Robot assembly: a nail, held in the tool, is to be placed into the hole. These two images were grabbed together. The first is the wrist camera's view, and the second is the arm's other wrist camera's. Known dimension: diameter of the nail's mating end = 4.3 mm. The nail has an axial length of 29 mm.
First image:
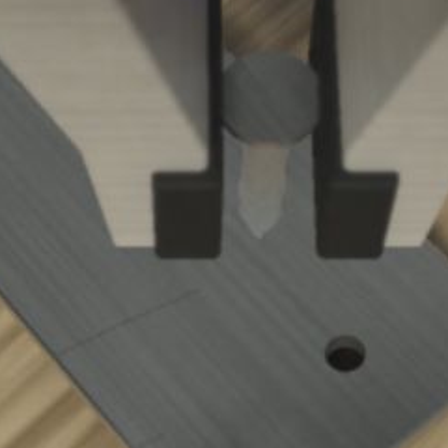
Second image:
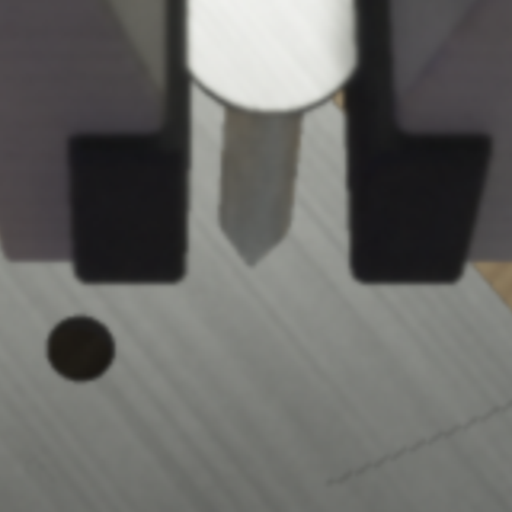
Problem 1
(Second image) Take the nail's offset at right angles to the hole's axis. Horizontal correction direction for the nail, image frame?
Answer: left
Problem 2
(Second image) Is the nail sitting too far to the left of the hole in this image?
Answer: No
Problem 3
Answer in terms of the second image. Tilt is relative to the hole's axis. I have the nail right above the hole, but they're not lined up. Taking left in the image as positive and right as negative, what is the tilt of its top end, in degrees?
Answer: 6°
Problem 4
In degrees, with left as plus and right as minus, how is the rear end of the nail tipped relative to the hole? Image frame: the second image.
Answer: +6°
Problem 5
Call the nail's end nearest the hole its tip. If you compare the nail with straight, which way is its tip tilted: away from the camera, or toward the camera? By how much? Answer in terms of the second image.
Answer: Toward the camera, 4 degrees
